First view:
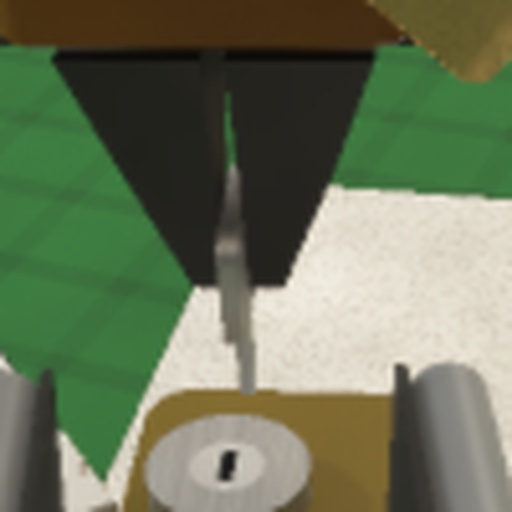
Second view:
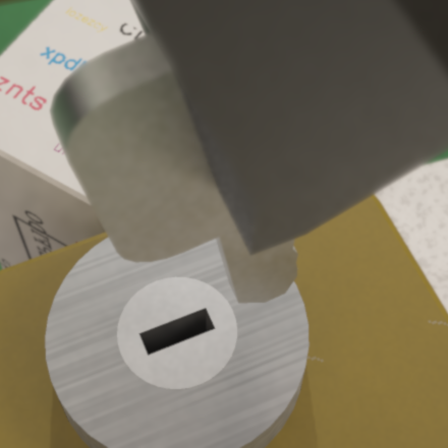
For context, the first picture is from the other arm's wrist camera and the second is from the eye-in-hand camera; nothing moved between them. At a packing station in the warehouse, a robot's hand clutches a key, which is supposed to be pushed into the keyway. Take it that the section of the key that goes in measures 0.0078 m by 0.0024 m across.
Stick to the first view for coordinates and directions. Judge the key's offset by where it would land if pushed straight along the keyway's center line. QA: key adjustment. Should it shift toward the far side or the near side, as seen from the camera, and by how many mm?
Near side, 9 mm
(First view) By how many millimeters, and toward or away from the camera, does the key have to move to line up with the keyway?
9 mm toward the camera.
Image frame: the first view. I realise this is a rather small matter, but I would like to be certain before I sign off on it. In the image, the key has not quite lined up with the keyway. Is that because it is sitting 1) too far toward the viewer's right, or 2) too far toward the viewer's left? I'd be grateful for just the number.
1
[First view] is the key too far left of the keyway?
no
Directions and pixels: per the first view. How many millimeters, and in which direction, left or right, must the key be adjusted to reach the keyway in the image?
5 mm, left
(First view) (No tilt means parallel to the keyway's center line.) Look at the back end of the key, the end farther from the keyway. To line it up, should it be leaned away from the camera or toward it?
Away
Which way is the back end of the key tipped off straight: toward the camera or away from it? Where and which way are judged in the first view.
The back end is tipped toward the camera.
